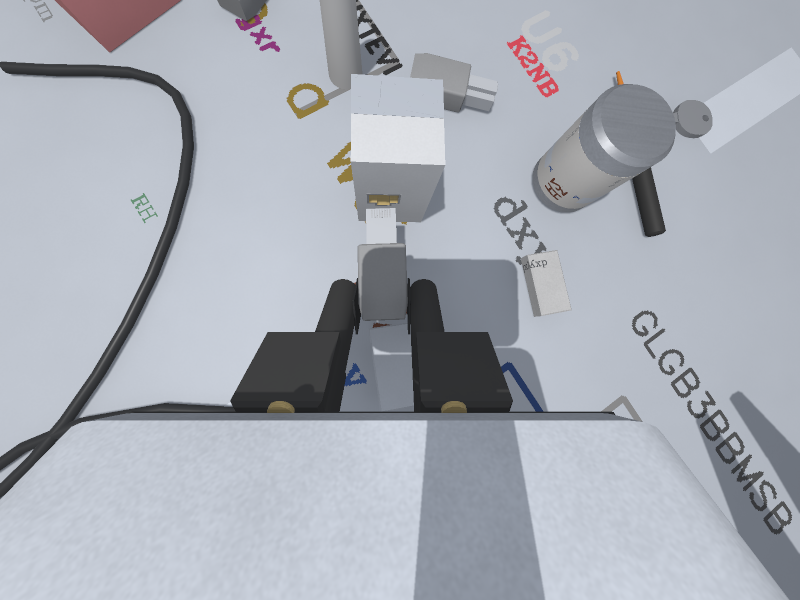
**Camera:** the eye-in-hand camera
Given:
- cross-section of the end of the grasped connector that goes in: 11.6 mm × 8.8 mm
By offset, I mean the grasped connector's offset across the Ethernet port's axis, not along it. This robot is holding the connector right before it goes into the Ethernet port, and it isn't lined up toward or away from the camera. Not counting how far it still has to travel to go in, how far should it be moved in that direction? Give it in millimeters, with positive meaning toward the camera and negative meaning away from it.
-2.1 mm
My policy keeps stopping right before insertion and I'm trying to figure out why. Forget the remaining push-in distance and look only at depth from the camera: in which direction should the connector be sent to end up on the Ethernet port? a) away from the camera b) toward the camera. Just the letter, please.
a
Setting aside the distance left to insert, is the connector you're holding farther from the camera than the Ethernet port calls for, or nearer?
Nearer
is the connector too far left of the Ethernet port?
yes
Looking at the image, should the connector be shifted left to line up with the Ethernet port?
No
